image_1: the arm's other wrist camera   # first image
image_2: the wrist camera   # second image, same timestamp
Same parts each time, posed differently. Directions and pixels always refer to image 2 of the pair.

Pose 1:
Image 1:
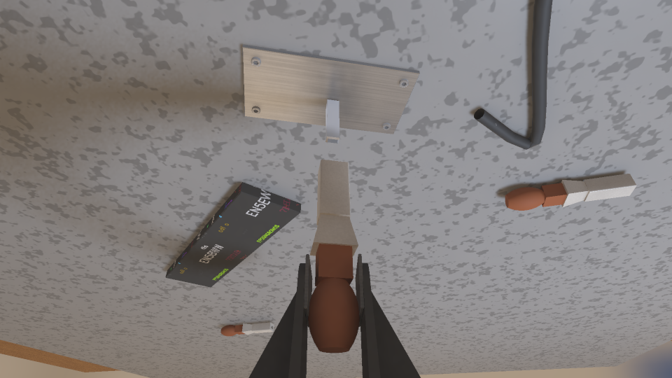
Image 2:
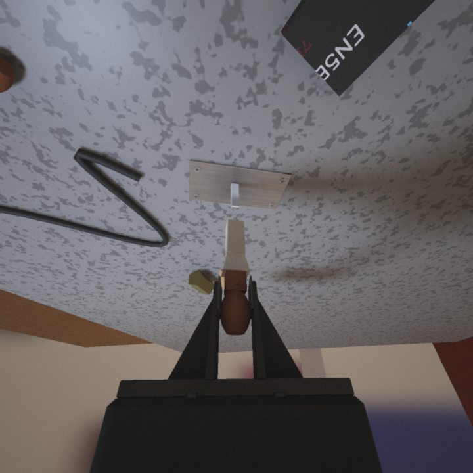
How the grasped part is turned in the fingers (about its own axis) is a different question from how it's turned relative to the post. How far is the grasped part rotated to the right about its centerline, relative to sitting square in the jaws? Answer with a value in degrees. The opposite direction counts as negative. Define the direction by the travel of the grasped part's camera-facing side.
9.9

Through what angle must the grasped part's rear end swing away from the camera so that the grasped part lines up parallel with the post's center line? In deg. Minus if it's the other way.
0.0

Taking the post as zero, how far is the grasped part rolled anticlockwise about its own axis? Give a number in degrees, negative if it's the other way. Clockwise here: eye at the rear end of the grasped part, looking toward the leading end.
0.0

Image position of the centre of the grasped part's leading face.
(234, 224)

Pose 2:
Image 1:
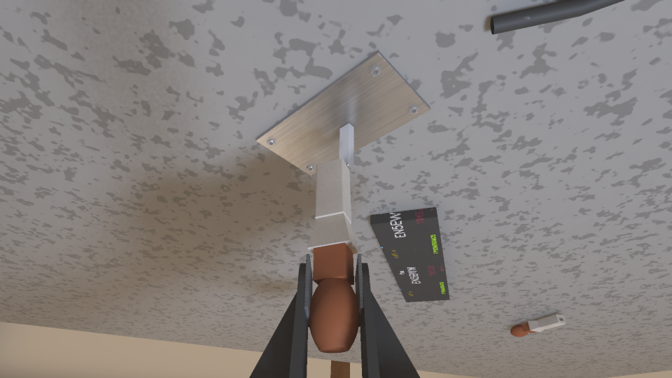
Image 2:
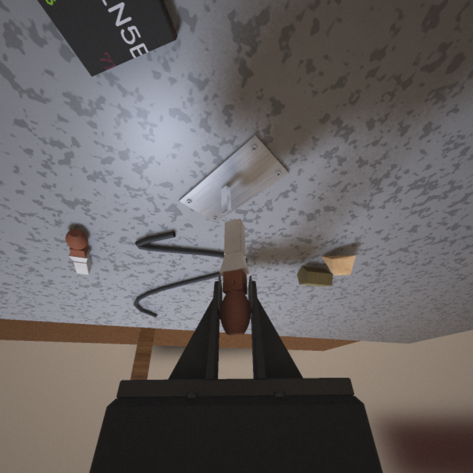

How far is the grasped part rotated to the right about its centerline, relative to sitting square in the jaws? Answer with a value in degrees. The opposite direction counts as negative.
-20.3

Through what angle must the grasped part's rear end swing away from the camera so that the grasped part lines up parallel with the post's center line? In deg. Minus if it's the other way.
-1.2

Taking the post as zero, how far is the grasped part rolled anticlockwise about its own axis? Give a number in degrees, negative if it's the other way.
-22.3

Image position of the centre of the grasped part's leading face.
(234, 224)

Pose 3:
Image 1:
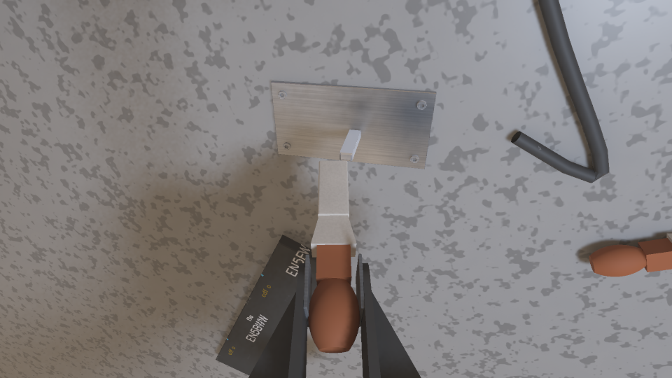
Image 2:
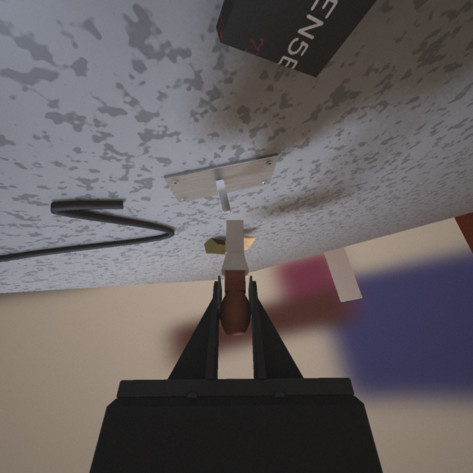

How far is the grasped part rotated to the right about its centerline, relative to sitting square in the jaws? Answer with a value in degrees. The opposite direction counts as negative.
0.0

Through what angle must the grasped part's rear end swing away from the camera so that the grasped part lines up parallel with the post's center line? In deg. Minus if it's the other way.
21.8

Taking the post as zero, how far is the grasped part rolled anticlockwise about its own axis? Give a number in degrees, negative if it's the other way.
-2.4

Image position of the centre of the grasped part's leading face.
(234, 224)
